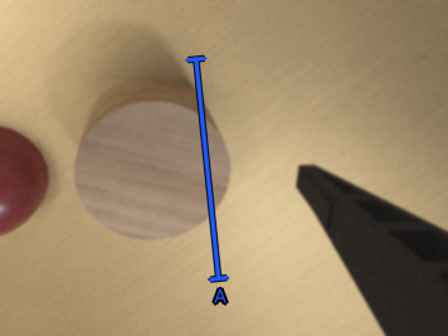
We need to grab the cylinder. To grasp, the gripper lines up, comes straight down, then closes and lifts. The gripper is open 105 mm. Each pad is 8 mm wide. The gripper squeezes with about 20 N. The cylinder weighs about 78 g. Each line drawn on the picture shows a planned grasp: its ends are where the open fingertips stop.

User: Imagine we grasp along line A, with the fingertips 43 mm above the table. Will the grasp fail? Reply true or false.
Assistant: true
